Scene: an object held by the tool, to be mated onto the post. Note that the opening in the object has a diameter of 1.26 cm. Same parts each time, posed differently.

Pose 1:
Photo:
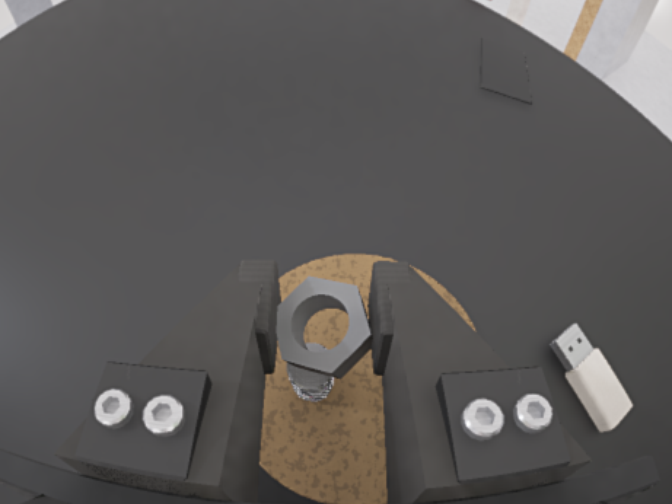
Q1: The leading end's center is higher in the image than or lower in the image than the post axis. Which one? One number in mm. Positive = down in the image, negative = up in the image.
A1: -7

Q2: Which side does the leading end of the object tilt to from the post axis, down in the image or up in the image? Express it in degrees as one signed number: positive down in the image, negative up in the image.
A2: -3

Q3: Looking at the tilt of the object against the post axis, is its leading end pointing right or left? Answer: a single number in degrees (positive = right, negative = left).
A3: 13

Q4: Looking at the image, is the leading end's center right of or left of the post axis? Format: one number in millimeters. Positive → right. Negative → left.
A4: 5
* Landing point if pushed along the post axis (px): [329, 339]

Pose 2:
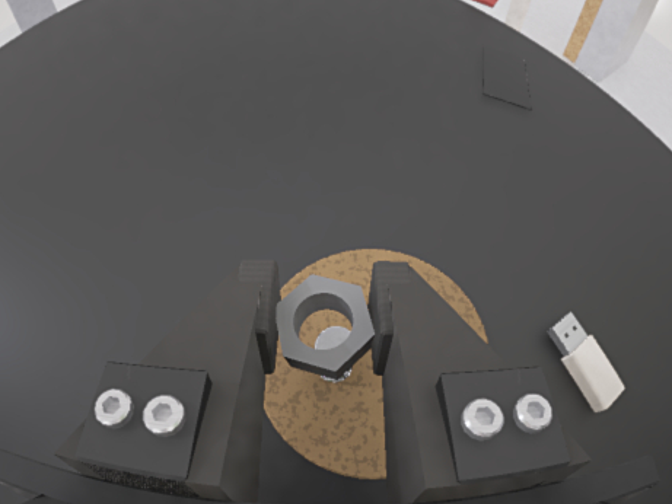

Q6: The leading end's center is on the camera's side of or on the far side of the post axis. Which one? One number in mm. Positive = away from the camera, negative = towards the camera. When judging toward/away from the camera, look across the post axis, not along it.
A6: -2

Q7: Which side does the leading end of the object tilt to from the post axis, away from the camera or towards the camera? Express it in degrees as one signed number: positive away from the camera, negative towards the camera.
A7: 0

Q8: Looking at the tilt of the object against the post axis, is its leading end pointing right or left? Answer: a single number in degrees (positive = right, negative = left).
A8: 4

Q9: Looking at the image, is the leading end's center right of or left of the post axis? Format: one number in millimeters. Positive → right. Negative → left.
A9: -3
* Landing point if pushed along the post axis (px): [325, 350]

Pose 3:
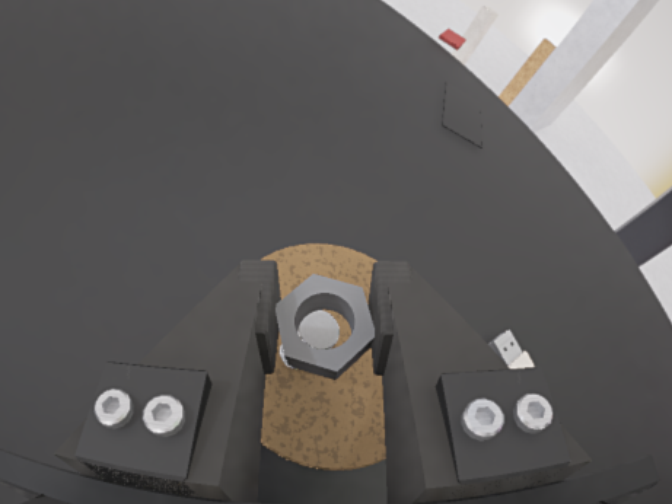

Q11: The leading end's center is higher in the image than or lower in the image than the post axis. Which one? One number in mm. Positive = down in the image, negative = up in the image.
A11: 6

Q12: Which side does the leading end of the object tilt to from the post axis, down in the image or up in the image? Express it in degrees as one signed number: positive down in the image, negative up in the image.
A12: -2

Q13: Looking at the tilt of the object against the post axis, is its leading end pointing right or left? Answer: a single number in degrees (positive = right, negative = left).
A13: 18

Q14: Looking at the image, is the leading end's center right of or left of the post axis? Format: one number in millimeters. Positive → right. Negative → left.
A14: -3
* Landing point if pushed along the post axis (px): [309, 349]

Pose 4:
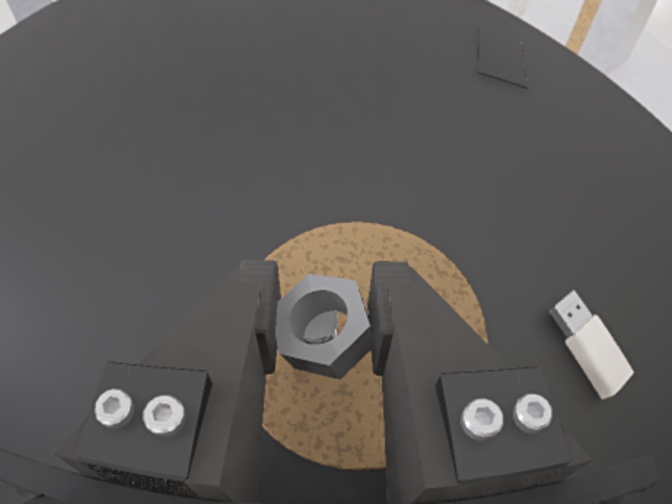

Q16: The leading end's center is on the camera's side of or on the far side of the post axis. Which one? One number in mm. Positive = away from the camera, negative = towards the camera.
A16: -6

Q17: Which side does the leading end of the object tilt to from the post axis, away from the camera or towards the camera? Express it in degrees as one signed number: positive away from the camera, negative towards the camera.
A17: -7

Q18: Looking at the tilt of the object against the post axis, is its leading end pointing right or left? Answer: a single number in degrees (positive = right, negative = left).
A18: 15

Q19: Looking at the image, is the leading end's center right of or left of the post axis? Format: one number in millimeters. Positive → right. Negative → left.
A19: 4
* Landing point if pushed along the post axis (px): [329, 340]

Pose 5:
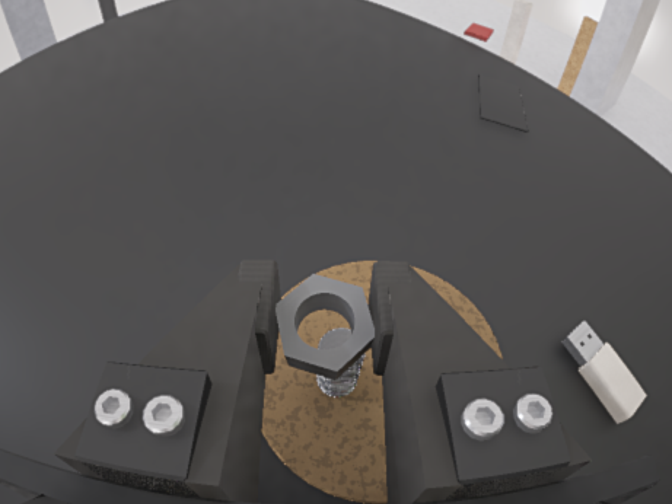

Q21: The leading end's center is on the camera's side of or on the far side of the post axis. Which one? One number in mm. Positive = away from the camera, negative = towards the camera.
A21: 1

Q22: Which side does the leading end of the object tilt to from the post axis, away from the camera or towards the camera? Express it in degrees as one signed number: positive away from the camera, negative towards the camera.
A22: 8

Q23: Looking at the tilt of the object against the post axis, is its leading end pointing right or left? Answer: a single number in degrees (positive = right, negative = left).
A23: 0

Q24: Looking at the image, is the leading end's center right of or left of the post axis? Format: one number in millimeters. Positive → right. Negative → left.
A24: -4
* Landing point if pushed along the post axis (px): [324, 343]

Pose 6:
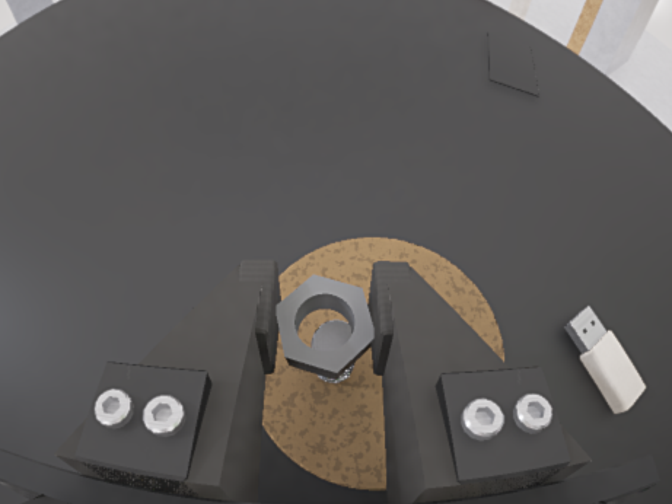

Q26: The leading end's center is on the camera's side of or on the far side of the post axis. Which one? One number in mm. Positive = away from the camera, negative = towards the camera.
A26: 1

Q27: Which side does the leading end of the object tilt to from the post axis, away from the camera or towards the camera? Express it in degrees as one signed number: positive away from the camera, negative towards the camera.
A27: 2

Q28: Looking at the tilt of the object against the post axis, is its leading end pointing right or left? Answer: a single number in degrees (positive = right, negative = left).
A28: 0

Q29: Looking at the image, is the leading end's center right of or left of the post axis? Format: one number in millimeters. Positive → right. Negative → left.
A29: -3
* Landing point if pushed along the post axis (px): [324, 336]

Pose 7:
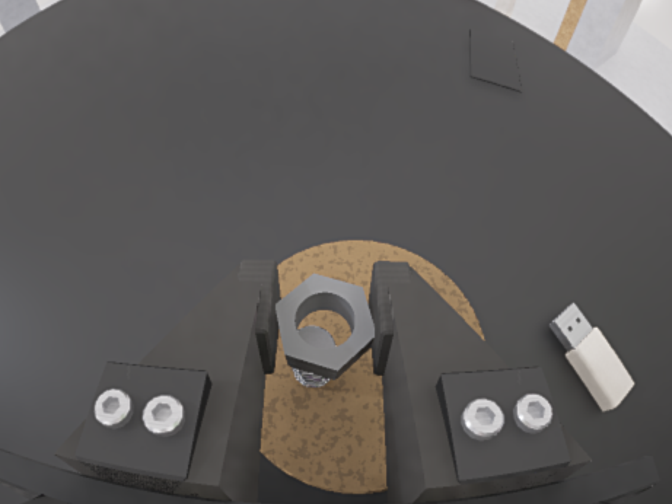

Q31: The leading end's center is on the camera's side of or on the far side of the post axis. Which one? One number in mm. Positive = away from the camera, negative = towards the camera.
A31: 2

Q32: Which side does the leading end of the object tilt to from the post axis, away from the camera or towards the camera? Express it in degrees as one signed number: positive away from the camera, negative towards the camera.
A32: -1

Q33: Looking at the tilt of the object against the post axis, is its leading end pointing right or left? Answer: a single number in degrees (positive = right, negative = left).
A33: -1

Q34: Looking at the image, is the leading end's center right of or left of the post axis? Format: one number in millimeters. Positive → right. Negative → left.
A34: 3
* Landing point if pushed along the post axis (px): [324, 338]

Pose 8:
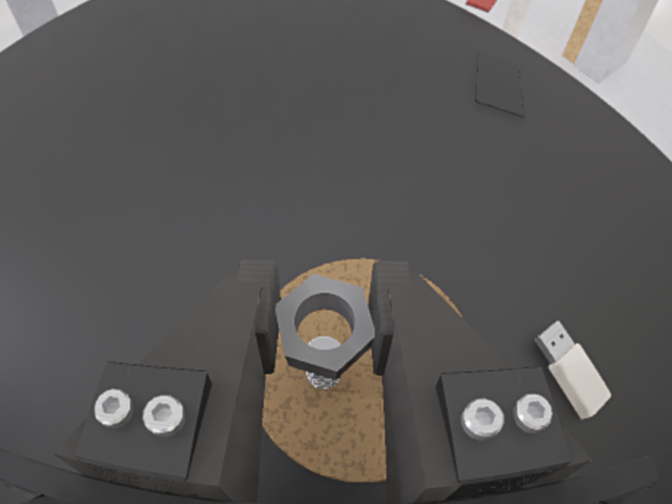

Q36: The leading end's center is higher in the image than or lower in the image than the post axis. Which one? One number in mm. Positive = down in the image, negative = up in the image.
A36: 0

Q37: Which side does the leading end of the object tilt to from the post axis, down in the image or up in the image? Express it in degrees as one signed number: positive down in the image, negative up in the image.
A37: 0

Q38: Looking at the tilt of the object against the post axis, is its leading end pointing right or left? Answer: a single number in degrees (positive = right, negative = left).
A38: 0

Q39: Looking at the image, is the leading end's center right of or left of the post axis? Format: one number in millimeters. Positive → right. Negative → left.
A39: 0
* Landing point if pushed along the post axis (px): [324, 355]
